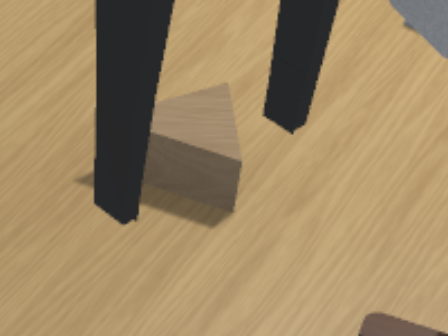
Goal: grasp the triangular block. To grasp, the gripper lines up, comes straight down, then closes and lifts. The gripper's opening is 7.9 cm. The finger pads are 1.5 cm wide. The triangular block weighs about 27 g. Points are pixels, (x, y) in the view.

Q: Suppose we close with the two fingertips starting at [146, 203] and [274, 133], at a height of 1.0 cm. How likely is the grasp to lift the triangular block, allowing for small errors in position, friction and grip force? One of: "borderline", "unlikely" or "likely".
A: borderline
